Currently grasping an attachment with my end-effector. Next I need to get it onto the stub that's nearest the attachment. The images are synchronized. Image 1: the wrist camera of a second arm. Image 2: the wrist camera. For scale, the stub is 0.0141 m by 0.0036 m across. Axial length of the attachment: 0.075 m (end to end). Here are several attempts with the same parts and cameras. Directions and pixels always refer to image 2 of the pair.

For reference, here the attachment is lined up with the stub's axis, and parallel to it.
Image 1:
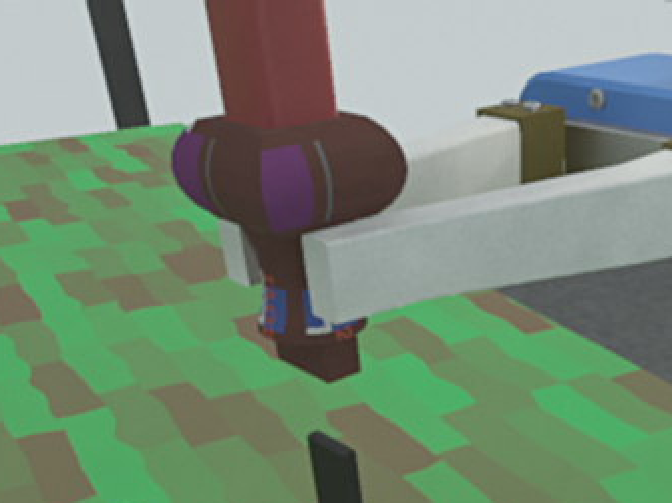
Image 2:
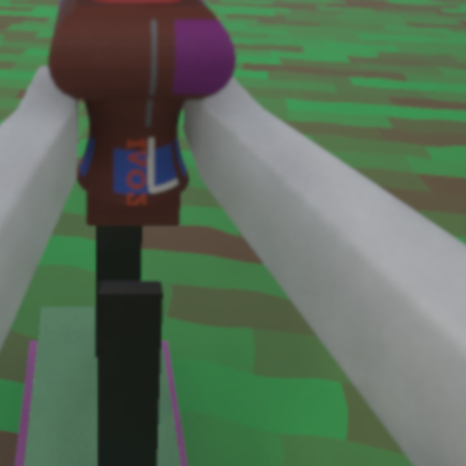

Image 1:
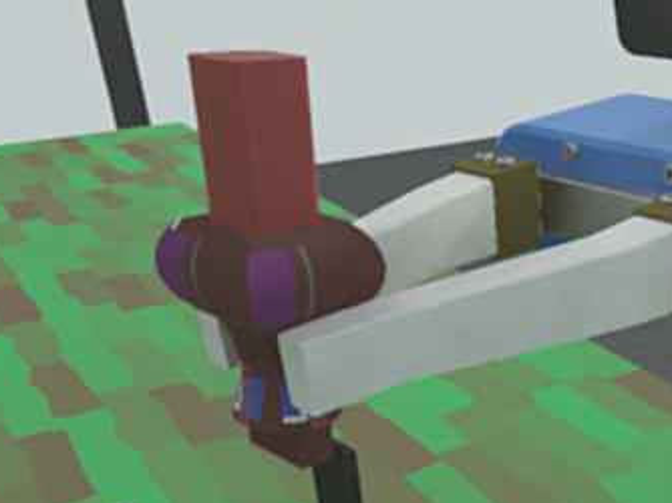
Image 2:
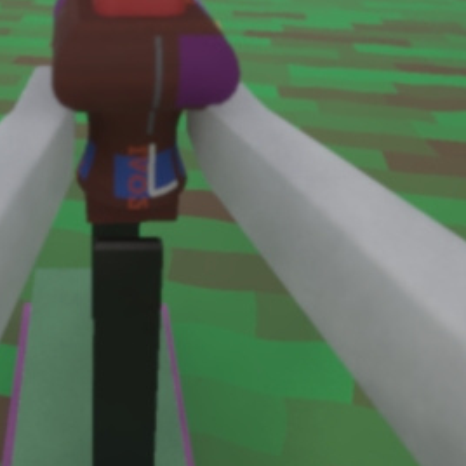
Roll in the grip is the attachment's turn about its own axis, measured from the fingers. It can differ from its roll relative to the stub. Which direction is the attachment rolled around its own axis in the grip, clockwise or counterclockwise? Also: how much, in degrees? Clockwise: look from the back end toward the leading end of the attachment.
2.7 degrees counterclockwise
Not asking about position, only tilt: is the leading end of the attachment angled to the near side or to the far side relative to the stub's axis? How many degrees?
3.7 degrees to the far side
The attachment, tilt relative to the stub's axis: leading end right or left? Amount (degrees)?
0.4 degrees left
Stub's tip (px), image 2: [127, 239]

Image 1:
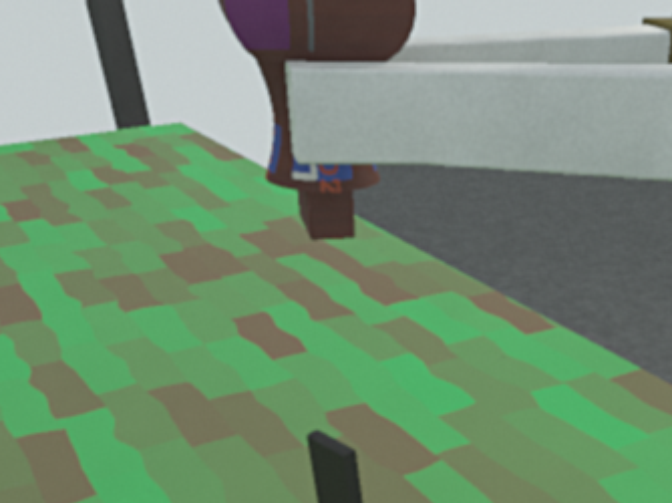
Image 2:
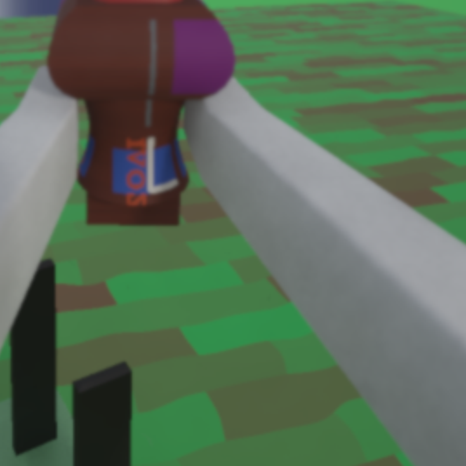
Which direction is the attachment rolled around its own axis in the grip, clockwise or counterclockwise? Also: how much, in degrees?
0.6 degrees clockwise
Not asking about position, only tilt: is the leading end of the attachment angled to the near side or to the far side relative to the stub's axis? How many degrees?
3.7 degrees to the far side
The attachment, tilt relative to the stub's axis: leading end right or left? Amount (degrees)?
0.0 degrees
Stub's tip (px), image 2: [102, 372]
